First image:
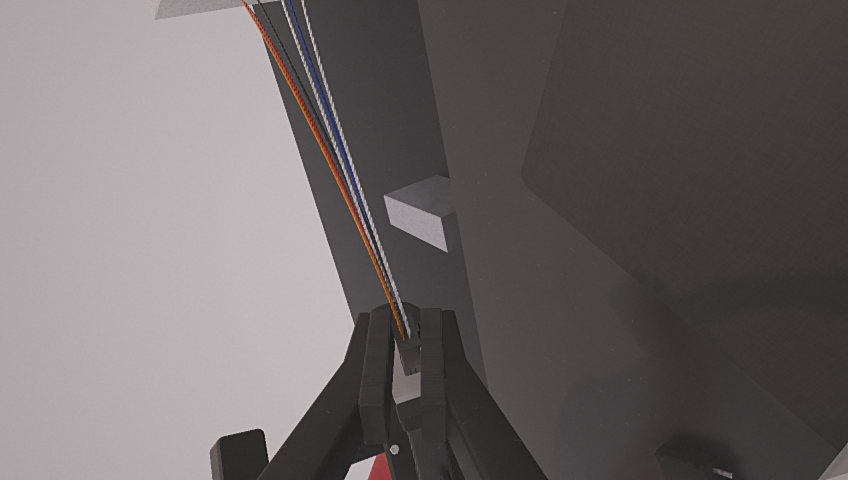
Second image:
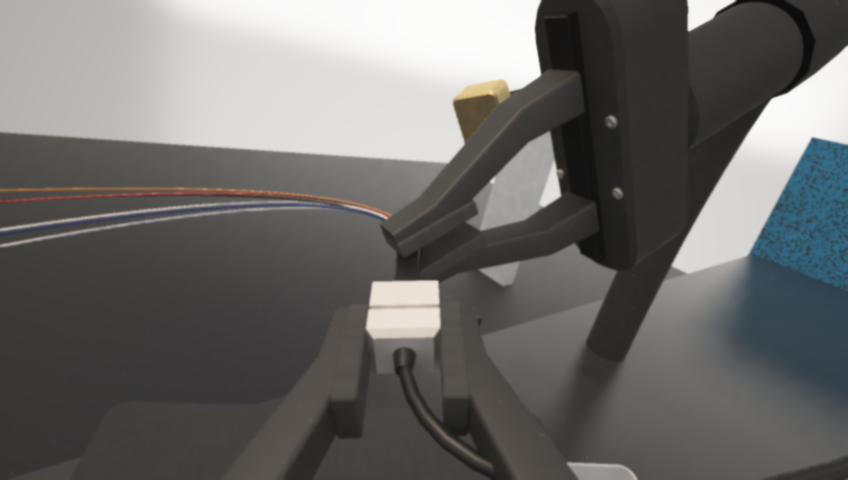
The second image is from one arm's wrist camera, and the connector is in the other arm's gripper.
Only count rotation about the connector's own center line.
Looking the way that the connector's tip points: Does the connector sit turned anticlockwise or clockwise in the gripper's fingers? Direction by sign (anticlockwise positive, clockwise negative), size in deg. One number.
16

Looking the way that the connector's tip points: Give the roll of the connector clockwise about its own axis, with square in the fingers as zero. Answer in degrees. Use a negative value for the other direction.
-16
